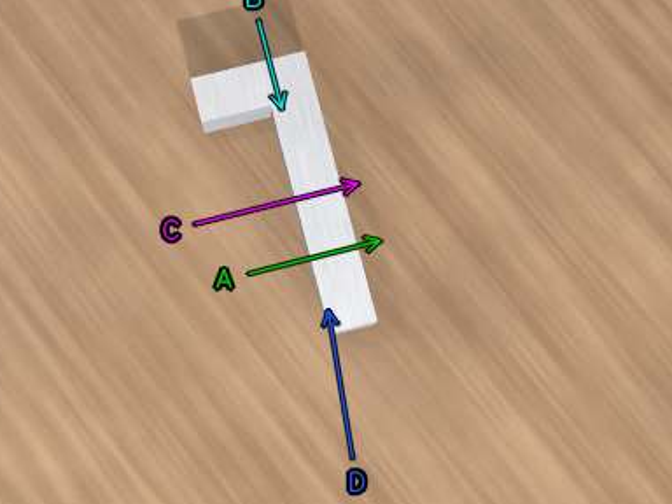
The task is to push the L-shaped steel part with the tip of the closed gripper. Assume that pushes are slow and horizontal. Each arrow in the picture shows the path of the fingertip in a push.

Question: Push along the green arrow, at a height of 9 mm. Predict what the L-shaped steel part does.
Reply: It slides, and turns counterclockwise by about 30° (seen from above).

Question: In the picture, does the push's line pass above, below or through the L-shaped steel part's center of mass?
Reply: Below it

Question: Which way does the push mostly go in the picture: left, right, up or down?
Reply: right
